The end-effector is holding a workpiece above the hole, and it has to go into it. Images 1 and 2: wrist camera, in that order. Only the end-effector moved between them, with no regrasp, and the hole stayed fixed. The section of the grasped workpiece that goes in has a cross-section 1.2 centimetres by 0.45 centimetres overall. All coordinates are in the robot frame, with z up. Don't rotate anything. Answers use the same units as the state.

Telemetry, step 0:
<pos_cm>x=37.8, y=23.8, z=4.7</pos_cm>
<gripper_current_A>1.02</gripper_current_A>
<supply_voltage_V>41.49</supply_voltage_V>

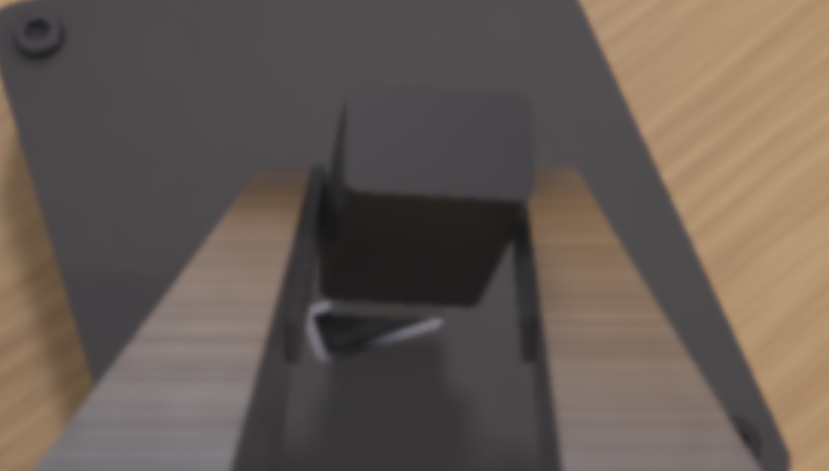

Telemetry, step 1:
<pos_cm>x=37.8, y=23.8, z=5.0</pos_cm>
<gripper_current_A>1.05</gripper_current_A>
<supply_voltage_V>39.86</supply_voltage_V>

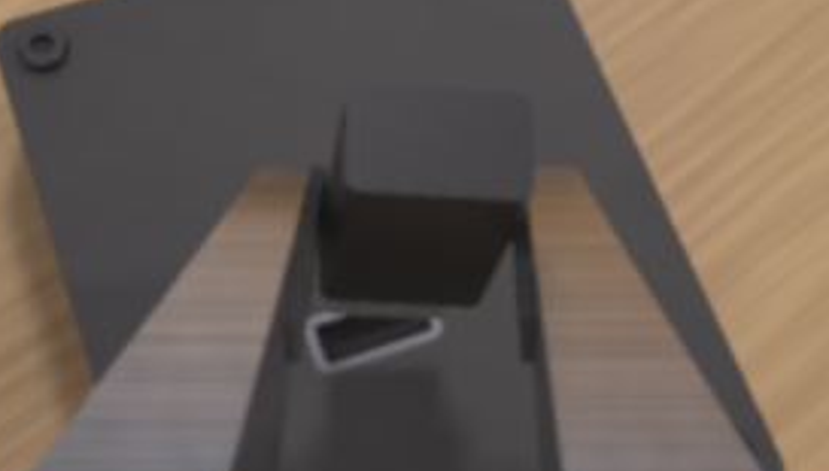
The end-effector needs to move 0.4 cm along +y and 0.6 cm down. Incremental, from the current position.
x=0.0, y=0.4, z=-0.6
